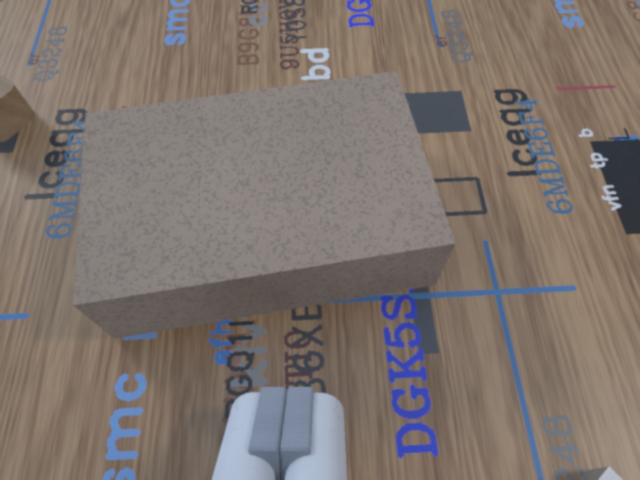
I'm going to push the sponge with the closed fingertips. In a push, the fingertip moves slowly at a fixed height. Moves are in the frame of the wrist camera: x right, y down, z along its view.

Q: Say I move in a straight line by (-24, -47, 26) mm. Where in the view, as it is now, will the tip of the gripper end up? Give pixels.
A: (215, 227)

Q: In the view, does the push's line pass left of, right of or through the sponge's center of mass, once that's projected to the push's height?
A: Left of it

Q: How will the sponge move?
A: It slides, and turns clockwise by about 20° (seen from above).
